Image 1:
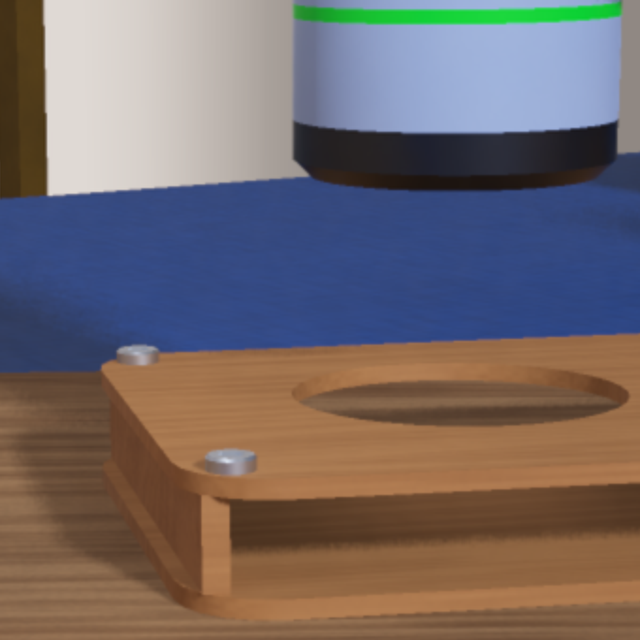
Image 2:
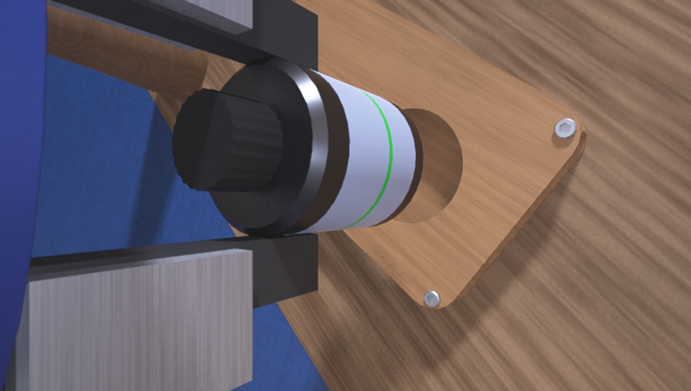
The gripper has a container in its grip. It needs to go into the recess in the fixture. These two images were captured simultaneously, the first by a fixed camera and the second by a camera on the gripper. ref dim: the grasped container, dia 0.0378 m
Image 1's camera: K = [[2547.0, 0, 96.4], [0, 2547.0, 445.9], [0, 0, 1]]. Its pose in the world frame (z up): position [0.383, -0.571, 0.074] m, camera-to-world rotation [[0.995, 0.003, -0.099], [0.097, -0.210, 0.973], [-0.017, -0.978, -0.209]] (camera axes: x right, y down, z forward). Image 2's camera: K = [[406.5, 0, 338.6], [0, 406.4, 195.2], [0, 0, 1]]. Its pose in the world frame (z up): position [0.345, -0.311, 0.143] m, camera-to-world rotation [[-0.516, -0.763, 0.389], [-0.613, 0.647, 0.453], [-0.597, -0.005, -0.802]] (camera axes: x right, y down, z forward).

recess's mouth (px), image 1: (459, 392)
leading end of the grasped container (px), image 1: (453, 174)
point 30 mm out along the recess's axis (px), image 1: (462, 142)
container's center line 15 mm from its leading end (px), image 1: (455, 46)
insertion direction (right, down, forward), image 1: [0.02, 0.98, 0.21]
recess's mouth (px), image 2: (406, 166)
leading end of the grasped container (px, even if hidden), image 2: (367, 163)
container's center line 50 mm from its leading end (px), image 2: (229, 143)
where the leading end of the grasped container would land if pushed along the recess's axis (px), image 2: (408, 168)
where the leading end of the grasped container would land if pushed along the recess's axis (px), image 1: (450, 392)
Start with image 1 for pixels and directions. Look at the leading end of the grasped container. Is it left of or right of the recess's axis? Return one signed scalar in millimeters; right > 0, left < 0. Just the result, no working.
-1.0
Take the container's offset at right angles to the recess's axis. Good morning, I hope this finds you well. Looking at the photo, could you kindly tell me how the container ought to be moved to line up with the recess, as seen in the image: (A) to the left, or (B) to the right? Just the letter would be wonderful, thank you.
B
